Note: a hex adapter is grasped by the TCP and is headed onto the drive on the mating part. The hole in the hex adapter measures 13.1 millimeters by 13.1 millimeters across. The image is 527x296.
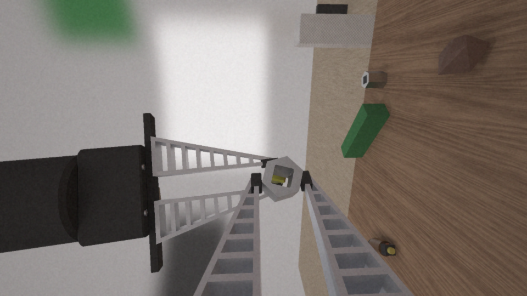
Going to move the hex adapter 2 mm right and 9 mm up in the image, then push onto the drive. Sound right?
No. Swing the hex adapter's tail end 8° down in the image, pivoting on its leading end. Twist it 3° counterclockwise, as seen from its tail end. Then make that move, and guide it straight on.

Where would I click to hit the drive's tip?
(279, 173)

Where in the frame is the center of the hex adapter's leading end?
(278, 184)

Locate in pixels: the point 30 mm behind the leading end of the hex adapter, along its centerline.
(282, 176)

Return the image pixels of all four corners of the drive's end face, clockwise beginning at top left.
(274, 166), (286, 168), (284, 181), (271, 178)

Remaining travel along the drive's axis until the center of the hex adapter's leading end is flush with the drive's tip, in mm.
Hard to tell from nearly end-on: about 0 to 17 mm. A side view would settle it.

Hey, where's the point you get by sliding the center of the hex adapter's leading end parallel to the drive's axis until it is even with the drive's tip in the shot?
(277, 184)

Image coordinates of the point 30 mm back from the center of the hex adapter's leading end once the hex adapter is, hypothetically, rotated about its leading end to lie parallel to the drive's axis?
(283, 182)
